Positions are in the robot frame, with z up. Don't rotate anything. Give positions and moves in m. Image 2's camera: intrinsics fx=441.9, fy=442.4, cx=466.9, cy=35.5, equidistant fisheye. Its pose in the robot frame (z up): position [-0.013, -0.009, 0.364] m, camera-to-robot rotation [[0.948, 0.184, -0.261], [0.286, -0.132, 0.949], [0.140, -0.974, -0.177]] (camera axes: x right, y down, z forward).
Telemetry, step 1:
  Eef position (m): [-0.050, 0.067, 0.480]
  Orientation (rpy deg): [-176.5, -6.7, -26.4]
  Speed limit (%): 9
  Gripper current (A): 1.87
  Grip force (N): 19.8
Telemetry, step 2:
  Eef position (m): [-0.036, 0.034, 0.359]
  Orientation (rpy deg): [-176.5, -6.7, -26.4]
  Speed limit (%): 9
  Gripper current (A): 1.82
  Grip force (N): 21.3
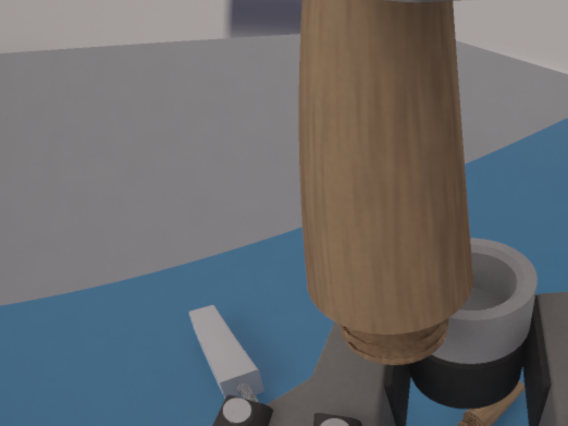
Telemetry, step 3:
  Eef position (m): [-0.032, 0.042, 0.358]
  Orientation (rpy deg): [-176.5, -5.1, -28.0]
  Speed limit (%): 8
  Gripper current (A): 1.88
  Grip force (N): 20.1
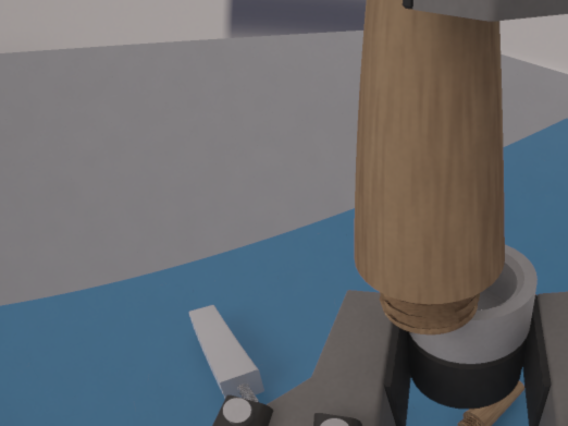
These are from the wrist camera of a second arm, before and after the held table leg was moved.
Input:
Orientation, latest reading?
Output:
[-176.5, -5.1, -28.0]

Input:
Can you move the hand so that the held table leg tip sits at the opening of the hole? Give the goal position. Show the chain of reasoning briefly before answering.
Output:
Now at [-0.032, 0.042, 0.358]
Move by [0.004, 0.010, 0.000]
x: -0.032 + 0.004 = -0.028
y: 0.042 + 0.010 = 0.052
z: 0.358 + 0.000 = 0.358
Answer: [-0.028, 0.052, 0.358]

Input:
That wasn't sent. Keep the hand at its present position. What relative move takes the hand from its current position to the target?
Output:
[0.000, 0.000, 0.000]
